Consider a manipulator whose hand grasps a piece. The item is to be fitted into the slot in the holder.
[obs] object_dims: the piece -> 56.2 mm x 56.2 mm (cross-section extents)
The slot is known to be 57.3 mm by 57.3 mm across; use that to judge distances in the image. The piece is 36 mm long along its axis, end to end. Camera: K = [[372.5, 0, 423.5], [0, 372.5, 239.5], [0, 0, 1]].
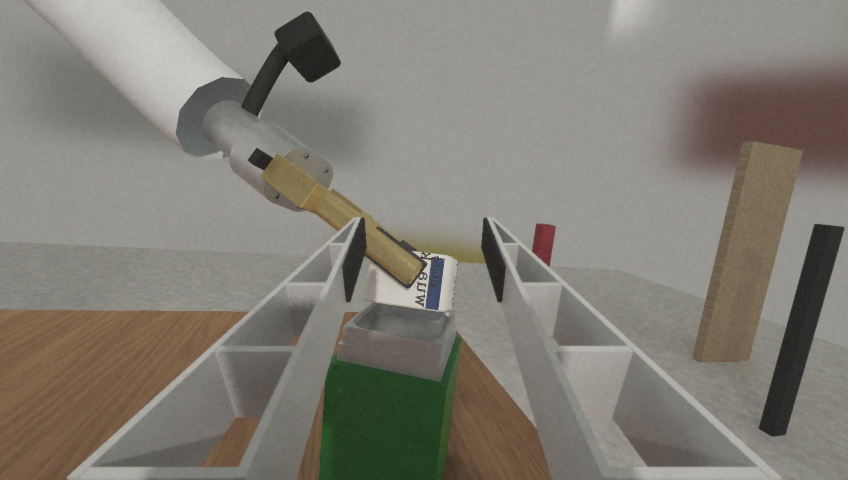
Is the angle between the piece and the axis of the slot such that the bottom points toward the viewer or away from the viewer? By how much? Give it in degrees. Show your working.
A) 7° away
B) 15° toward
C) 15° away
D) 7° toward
If it were straight, the piece would be seen about 71° from end-on
It's seen about 86° from end-on
Its top leans 86 - 71 = 15° away from the viewer, so its bottom points toward the viewer
So: B

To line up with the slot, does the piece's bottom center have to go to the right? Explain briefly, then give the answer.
Bottom at (410, 304), slot at (404, 317)
Gap along the axis ≈ 9.9 mm
Pushed straight in, it lands at (409, 318)
Its miss has a component of 4.2 px to the right
Scale that way ≈ 1.41 px/mm
Offset = 4.2 / 1.41 = 3.0 mm
So: No

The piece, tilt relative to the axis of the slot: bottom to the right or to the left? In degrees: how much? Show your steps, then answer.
Bottom at (410, 304)
30 mm back along its center line: (416, 262)
If it were straight, that would be at (414, 263)
The difference has a component of 1.3 px to the right
At about 1.42 px/mm, that's 1.3 / 1.42 = 0.9 mm
Its top leans asin(0.9 / 30) = 2° that way, so its bottom points to the left
So: Left, 2°
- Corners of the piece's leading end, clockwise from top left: (360, 300), (384, 298), (452, 308), (443, 312)
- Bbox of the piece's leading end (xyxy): [360, 298, 452, 312]
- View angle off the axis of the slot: 69°
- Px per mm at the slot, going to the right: 1.4
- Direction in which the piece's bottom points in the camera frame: [-0.13, 0.99, -0.11]
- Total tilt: 15°
